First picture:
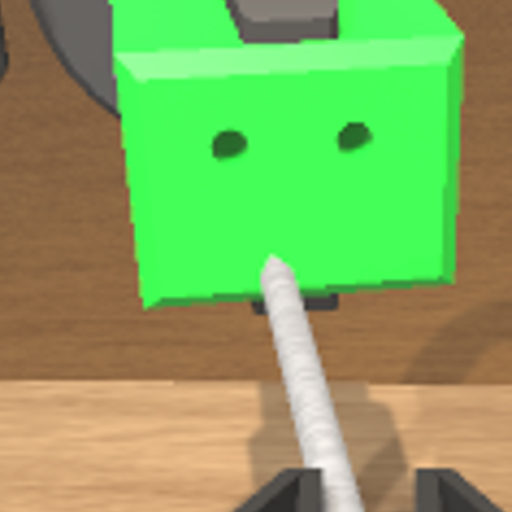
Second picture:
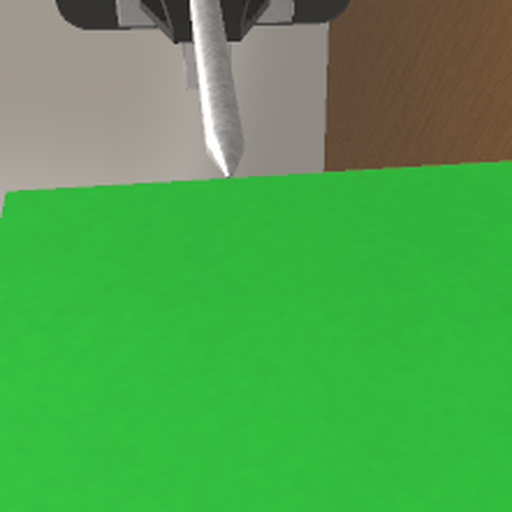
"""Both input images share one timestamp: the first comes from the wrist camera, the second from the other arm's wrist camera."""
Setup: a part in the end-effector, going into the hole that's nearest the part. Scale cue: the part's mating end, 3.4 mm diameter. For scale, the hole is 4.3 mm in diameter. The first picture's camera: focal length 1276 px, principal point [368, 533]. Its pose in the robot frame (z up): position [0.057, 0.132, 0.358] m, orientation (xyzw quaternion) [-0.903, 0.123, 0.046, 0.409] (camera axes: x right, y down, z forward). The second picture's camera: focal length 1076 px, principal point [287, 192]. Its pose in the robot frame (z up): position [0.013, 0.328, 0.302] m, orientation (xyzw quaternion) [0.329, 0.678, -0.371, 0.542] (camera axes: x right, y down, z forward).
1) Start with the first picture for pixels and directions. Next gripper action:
Move the part 1.4 mm left and 4.3 mm to the near side. Then guide it straight in.
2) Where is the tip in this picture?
[271, 257]
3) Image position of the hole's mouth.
[230, 148]
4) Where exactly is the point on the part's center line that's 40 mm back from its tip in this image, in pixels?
[328, 470]
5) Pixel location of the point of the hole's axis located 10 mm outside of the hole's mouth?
[238, 180]
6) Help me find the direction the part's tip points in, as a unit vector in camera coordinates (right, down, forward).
[-0.17, -0.58, 0.80]
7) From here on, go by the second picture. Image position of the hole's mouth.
[192, 316]
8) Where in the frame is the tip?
[229, 176]
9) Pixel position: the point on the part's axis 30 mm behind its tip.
[209, 36]
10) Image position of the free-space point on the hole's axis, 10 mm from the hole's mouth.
[187, 233]
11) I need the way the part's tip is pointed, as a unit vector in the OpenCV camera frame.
[0.12, 0.52, -0.85]
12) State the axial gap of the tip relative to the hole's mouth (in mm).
21.5 mm
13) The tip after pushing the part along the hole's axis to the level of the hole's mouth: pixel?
[252, 337]
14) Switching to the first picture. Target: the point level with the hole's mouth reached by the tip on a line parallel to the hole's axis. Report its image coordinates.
[251, 180]
